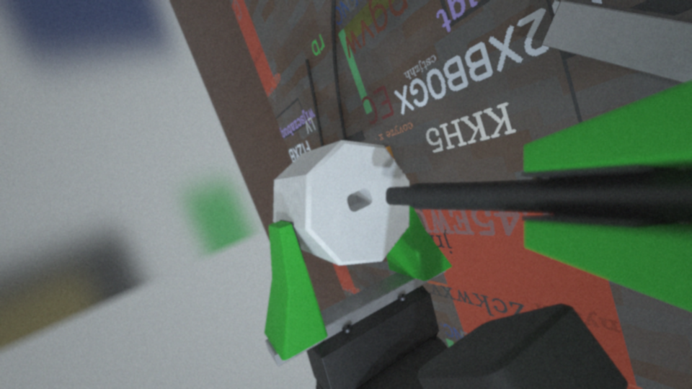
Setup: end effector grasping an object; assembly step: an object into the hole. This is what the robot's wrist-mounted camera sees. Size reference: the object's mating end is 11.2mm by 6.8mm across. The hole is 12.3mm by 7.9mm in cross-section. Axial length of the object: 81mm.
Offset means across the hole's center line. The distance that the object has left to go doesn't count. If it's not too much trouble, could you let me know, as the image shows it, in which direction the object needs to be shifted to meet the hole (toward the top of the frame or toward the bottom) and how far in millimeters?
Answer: Toward the bottom of the frame, 2 mm
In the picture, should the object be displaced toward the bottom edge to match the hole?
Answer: Yes
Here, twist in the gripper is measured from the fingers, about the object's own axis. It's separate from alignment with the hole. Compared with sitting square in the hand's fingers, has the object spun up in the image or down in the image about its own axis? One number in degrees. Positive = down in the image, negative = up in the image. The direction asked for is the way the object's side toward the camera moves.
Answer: -2
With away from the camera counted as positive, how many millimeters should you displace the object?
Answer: -4 mm
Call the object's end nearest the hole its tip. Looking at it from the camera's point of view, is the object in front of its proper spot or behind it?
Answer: behind
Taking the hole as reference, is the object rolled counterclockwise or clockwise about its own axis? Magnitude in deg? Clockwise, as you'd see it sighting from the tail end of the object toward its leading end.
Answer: clockwise, 23°
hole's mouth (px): (359, 199)
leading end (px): (397, 196)
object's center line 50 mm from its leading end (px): (527, 196)
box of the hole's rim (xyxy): [346, 188, 372, 211]
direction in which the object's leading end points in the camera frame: [-0.48, 0.01, 0.88]
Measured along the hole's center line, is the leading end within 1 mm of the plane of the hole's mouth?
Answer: no
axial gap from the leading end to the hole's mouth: 2.0 cm
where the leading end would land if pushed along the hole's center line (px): (368, 196)
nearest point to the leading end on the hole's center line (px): (387, 200)
